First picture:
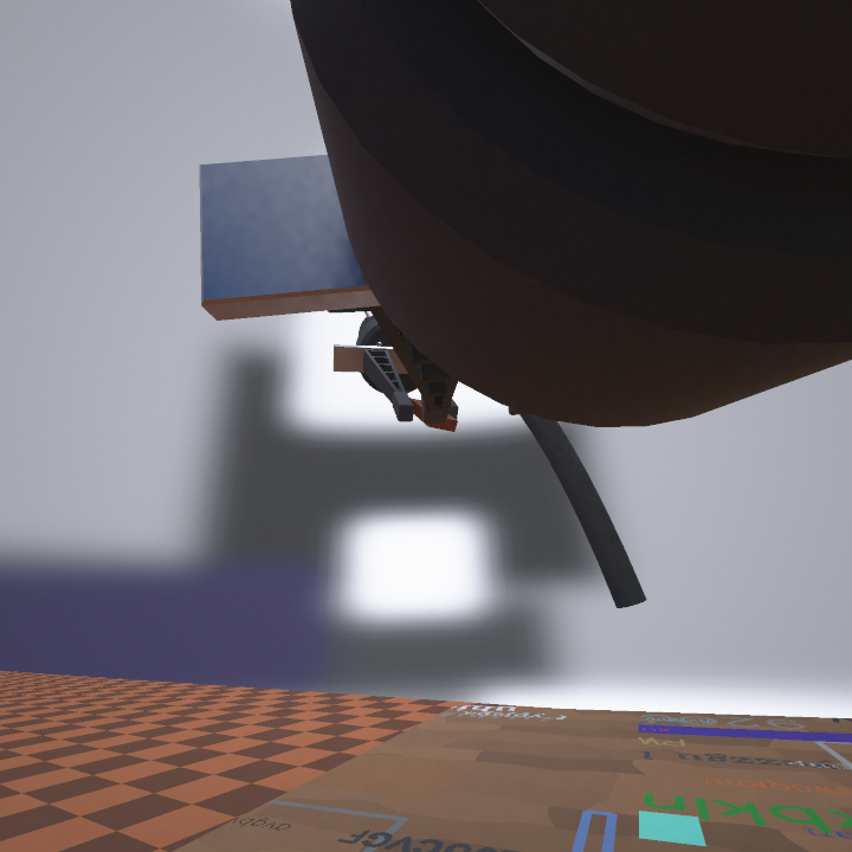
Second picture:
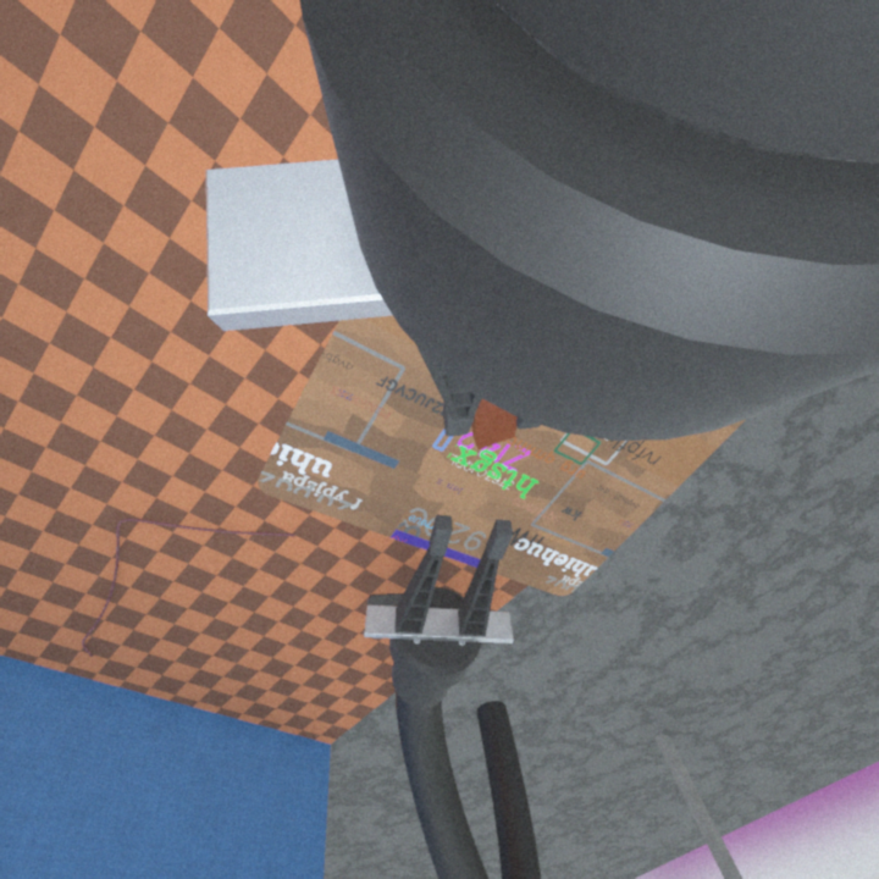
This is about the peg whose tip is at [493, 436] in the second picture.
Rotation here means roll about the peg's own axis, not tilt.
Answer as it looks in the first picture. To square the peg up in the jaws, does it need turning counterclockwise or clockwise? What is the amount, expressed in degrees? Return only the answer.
Counterclockwise, 13°
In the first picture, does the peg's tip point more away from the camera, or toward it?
Toward
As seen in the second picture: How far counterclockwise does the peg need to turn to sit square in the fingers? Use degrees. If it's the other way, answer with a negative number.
-13
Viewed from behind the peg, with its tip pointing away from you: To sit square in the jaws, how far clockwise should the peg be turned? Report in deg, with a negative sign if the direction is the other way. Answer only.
13
